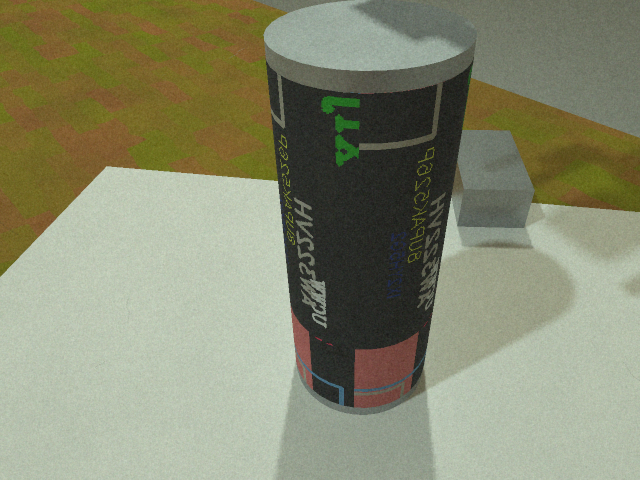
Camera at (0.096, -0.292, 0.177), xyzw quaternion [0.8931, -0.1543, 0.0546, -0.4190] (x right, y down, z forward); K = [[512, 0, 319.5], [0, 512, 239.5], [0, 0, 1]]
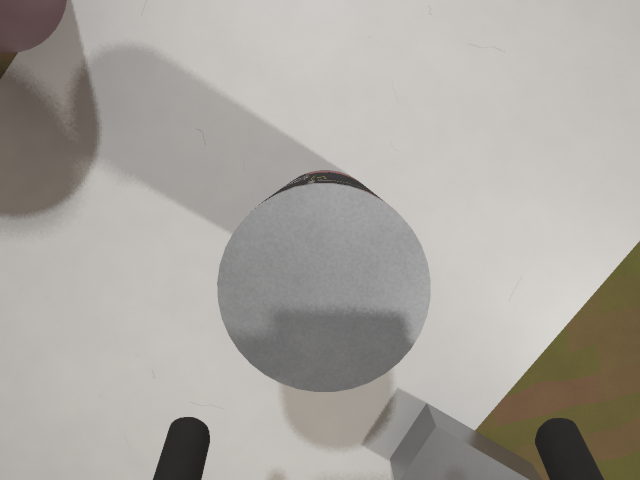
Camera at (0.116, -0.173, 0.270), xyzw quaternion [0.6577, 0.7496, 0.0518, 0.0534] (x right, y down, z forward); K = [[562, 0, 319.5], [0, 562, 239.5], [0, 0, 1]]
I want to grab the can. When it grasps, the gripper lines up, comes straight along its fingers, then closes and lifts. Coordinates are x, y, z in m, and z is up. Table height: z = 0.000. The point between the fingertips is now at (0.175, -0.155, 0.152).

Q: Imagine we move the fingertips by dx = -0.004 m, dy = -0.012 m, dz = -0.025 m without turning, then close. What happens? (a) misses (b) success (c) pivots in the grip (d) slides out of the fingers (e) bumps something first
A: d

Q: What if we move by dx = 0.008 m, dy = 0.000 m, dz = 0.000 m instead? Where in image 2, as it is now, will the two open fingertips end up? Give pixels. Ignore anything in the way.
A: (207, 464) and (527, 465)
